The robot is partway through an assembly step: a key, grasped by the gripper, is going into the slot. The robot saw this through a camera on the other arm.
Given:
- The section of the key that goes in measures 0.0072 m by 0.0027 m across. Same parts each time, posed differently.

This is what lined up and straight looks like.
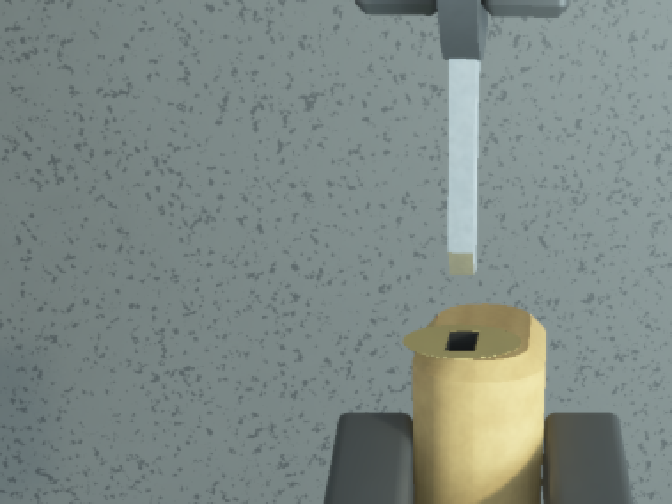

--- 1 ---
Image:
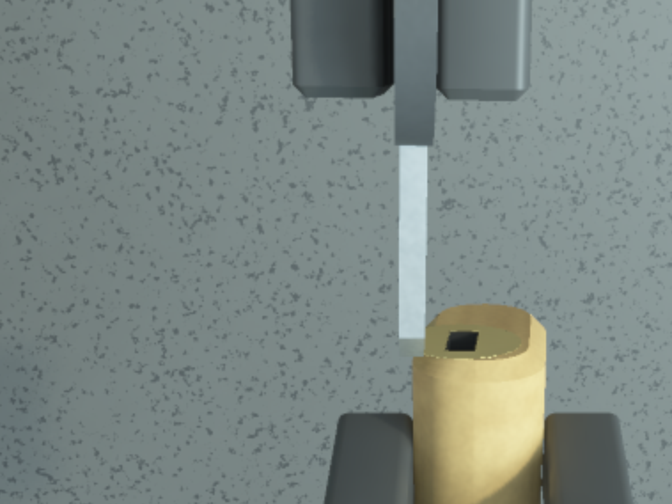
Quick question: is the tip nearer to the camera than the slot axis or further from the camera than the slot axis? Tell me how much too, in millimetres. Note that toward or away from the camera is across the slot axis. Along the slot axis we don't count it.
Nearer, 6 mm
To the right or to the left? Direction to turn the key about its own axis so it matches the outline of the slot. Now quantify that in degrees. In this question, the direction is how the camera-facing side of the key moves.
Left, 7°
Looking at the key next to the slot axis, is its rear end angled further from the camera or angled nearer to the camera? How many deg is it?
Nearer, 2°

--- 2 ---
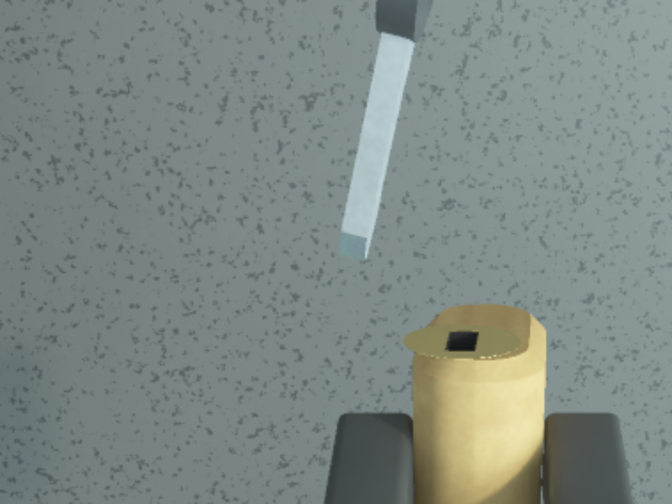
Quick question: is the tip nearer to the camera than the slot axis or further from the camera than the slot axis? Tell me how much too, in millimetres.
Nearer, 5 mm
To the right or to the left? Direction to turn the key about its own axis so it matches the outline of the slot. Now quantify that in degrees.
Left, 1°
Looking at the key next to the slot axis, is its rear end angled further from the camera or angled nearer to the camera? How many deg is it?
Nearer, 2°

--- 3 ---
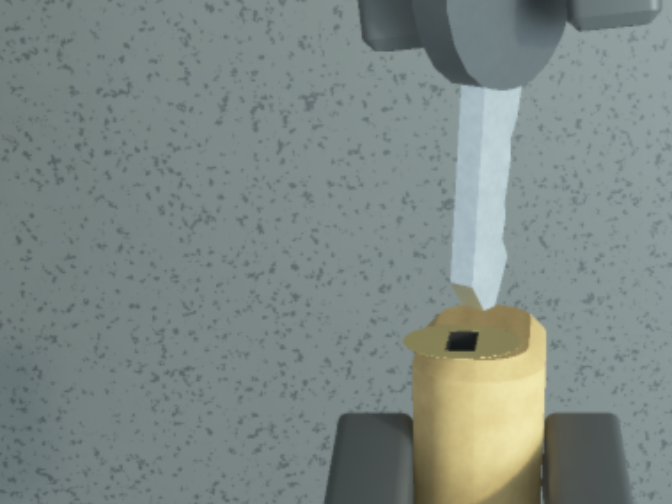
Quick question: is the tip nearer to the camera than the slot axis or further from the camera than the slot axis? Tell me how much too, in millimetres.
Nearer, 6 mm
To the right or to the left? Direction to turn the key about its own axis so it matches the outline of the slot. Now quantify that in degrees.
Right, 29°
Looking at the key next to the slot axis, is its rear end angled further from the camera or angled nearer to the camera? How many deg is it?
Nearer, 2°

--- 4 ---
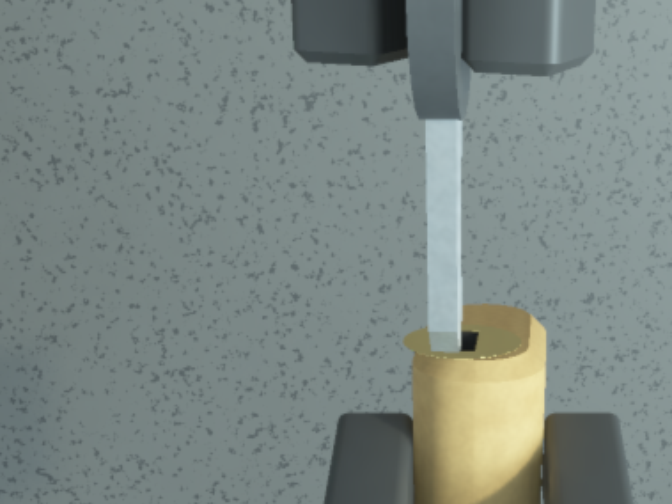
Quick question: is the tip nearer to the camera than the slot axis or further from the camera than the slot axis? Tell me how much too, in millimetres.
Nearer, 17 mm
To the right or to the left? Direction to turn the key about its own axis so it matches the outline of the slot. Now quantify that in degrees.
0°
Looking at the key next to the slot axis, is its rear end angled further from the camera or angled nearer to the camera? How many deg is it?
Nearer, 5°

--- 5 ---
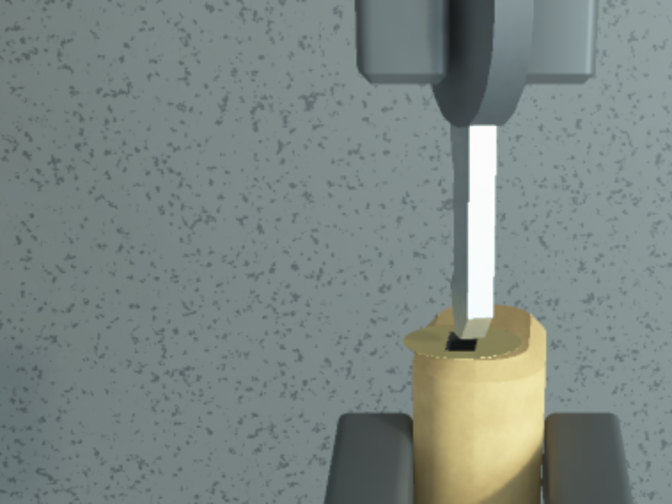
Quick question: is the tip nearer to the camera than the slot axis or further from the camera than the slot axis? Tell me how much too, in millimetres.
Nearer, 4 mm
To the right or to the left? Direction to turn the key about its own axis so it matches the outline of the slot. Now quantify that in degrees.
Left, 21°
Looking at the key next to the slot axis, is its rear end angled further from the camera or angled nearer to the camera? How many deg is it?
0°

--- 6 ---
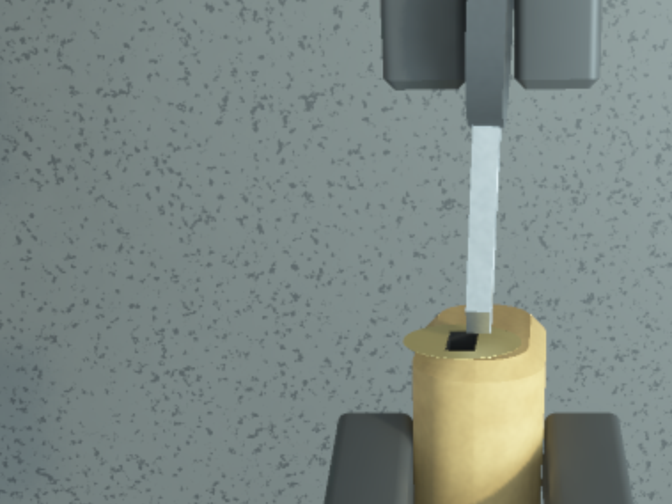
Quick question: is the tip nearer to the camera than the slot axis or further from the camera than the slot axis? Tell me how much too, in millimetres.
Further, 1 mm
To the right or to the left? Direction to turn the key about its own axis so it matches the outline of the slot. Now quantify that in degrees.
0°
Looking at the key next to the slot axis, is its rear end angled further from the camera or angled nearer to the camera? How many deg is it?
Further, 2°

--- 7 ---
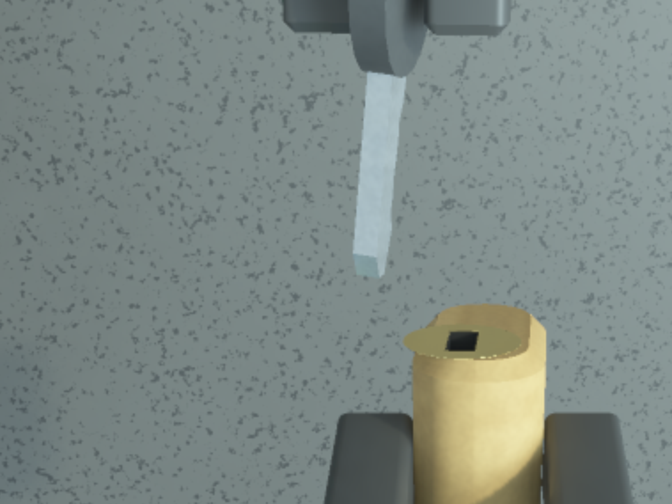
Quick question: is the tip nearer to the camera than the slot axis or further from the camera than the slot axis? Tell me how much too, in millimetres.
Further, 7 mm
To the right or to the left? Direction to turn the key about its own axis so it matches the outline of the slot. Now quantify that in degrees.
Right, 6°
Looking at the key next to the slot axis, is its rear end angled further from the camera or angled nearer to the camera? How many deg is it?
Nearer, 1°
